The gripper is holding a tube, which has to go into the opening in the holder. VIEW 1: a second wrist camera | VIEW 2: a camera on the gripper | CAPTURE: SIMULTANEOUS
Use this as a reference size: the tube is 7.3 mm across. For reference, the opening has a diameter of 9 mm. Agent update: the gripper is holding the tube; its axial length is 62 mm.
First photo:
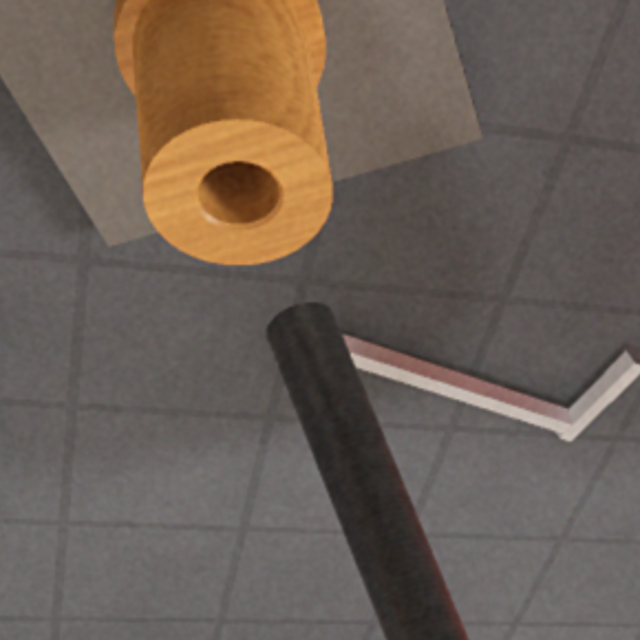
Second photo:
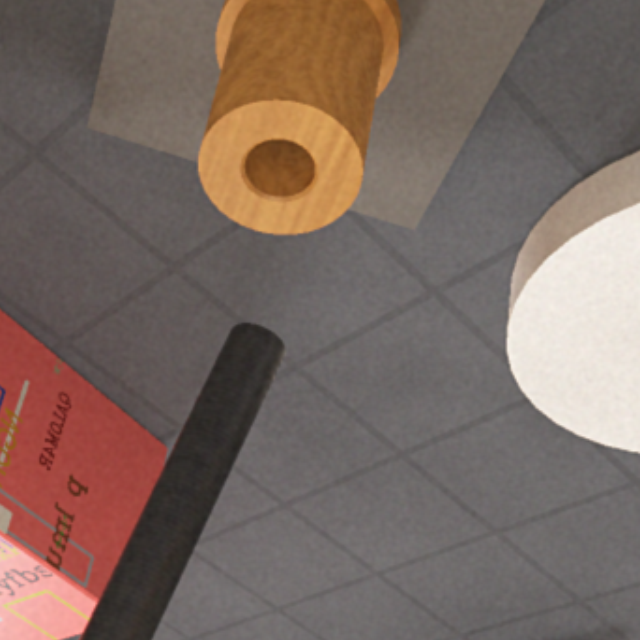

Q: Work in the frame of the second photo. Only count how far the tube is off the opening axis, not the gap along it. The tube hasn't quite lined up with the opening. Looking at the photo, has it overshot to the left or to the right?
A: It has overshot to the right.

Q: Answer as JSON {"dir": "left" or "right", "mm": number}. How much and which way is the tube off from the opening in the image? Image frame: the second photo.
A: {"dir": "right", "mm": 2}

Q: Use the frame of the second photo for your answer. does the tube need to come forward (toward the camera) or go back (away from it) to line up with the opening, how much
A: forward, 6 mm

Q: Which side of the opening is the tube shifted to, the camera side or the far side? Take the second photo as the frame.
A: The far side, 6 mm.

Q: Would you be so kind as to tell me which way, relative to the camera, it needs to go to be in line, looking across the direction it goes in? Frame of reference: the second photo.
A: Toward the camera

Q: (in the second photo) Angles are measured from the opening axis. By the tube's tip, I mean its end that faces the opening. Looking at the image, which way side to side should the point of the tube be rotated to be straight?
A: Left

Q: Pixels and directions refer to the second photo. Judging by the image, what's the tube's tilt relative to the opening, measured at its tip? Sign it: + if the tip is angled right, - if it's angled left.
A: 12°

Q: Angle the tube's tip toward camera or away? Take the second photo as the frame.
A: away

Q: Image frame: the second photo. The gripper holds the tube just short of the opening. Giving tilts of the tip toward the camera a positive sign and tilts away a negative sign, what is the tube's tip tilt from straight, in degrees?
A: +8°

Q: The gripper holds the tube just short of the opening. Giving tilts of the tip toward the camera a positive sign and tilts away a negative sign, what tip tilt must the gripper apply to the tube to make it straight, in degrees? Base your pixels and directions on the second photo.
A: -8°
